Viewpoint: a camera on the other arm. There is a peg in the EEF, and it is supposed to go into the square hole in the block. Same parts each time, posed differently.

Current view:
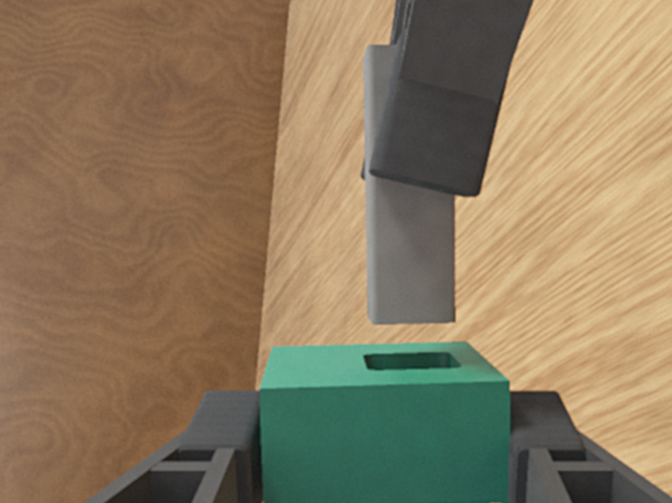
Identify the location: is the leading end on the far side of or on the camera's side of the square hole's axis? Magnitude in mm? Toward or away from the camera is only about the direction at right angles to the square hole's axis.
0.0 mm

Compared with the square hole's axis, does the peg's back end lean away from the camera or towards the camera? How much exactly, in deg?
0.0°
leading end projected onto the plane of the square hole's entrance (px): [410, 360]

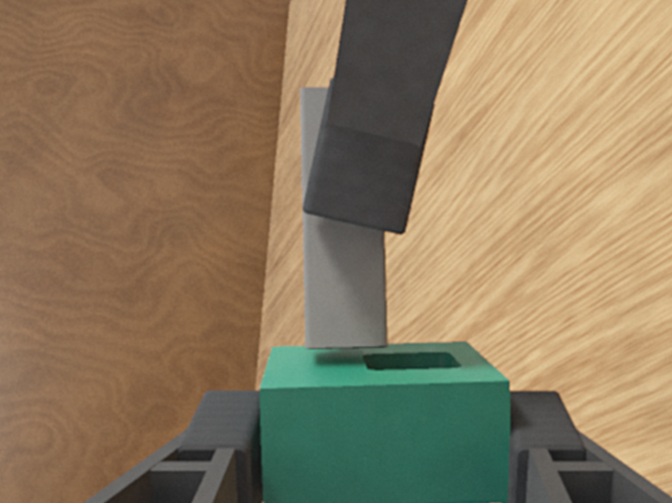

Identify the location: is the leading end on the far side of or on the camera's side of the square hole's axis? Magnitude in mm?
far side, 2.1 mm

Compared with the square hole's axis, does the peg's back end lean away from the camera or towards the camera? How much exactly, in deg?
away, 10.8°
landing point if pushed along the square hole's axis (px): [348, 359]

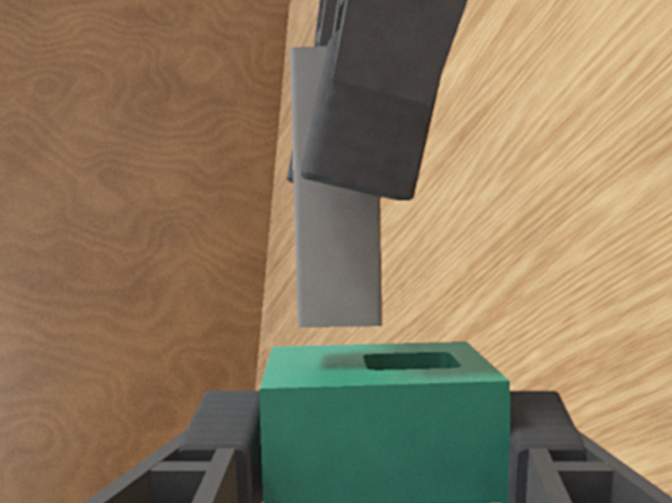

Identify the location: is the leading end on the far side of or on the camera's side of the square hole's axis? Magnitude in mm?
camera's side, 0.8 mm

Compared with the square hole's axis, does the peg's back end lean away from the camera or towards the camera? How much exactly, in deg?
away, 1.1°
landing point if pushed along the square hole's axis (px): [342, 362]

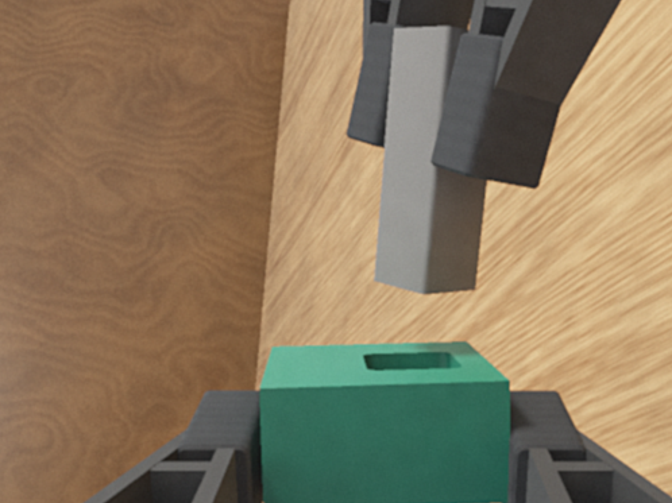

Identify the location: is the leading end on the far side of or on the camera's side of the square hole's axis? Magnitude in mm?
far side, 10.0 mm

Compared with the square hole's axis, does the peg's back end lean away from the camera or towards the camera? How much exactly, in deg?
towards, 4.5°
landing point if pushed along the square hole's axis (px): [425, 349]

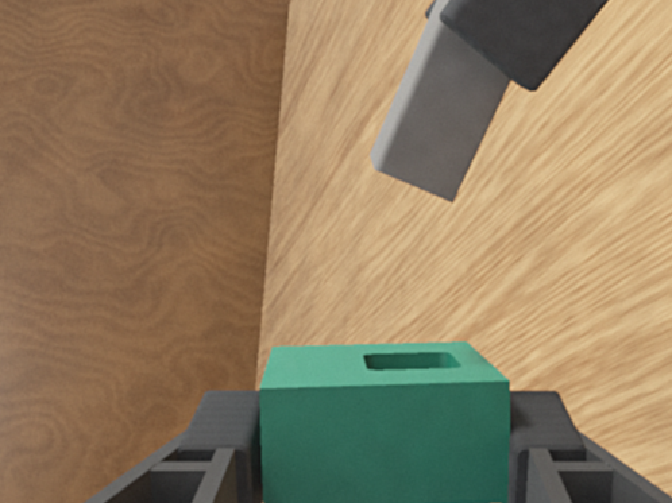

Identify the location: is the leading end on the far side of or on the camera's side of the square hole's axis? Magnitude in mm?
camera's side, 1.9 mm

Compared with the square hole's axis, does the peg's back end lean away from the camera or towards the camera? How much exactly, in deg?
towards, 11.0°
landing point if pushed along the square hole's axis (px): [412, 362]

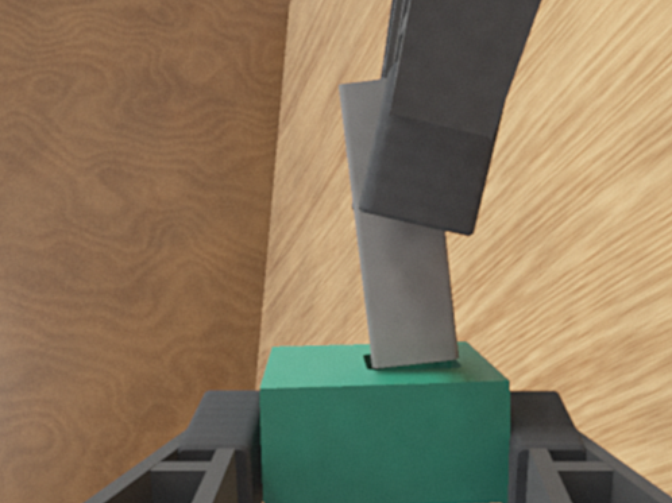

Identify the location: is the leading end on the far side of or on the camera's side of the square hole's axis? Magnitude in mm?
camera's side, 4.4 mm

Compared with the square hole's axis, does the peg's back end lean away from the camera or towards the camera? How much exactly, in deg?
towards, 0.5°
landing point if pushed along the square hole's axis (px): [415, 365]

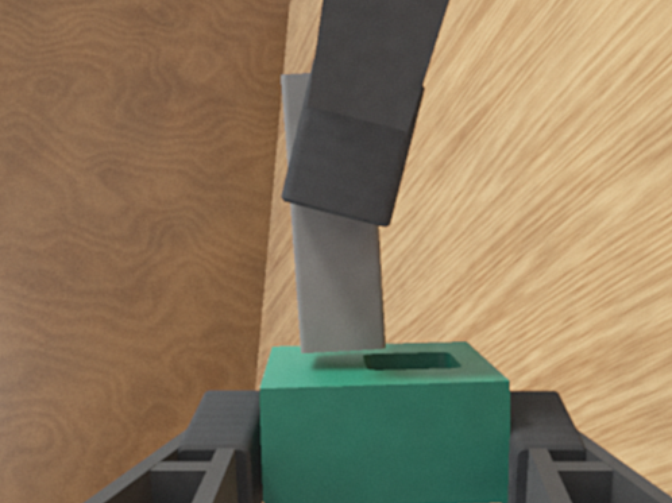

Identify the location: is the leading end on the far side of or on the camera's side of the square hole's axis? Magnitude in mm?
camera's side, 0.9 mm

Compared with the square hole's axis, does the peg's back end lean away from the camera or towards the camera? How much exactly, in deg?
towards, 0.2°
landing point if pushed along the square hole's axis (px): [345, 362]

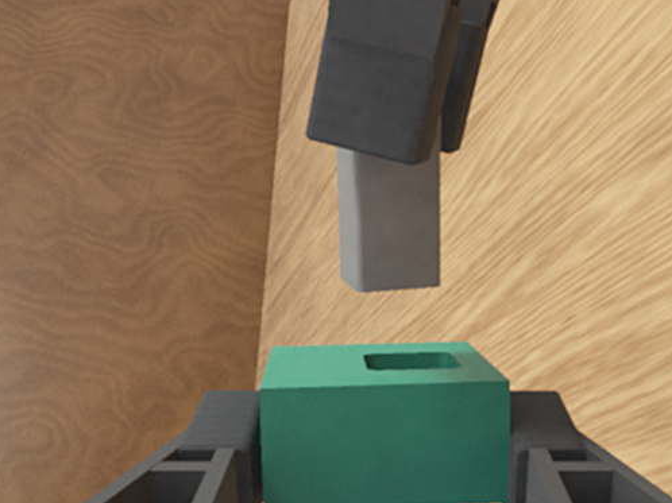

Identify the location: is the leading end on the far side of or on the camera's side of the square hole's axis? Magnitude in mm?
camera's side, 3.2 mm

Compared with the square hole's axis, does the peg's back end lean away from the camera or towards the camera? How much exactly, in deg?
towards, 6.2°
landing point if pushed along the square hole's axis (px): [390, 364]
